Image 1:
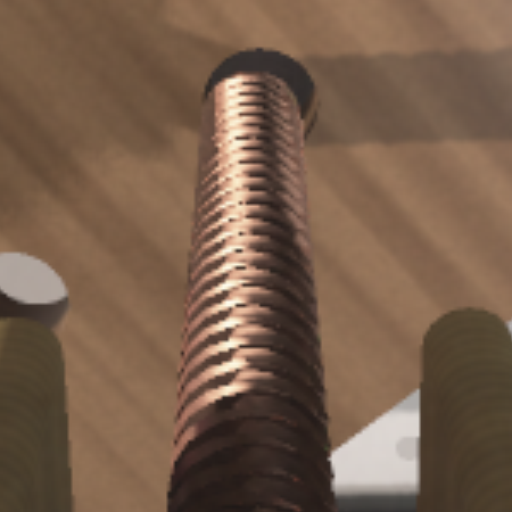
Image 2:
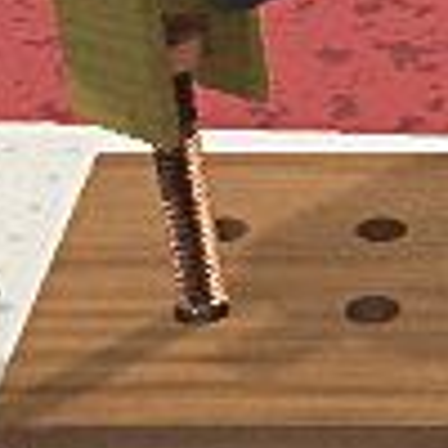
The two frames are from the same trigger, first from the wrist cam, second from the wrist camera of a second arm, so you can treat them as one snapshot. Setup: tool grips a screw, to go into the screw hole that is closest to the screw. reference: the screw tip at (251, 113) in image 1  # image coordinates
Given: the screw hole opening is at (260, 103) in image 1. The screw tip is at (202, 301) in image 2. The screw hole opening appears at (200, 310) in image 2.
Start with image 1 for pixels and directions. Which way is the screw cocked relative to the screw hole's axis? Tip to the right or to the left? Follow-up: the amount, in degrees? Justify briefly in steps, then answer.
Tip at (251, 113)
30 mm back along its center line: (251, 454)
If it were straight, that would be at (225, 407)
The difference has a component of 29.2 px to the right
At about 20.52 px/mm, that's 29.2 / 20.52 = 1.4 mm
Its tail end leans asin(1.4 / 30) = 3° that way, so its tip points to the left
So: Left, 3°
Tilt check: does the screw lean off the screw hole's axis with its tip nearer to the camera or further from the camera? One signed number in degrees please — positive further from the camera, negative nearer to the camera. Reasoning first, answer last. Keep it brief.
Tip at (251, 113)
30 mm back along its center line: (251, 454)
If it were straight, that would be at (225, 407)
The difference has a component of 46.0 px further from the camera
At about 18.27 px/mm, that's 46.0 / 18.27 = 2.5 mm
Its tail end leans asin(2.5 / 30) = 5° that way, so its tip points nearer to the camera
So: -5
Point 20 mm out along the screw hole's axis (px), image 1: (249, 257)
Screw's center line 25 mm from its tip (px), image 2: (179, 161)
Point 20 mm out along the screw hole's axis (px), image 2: (193, 200)
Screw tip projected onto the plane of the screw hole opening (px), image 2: (203, 308)
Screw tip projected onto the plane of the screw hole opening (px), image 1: (252, 105)
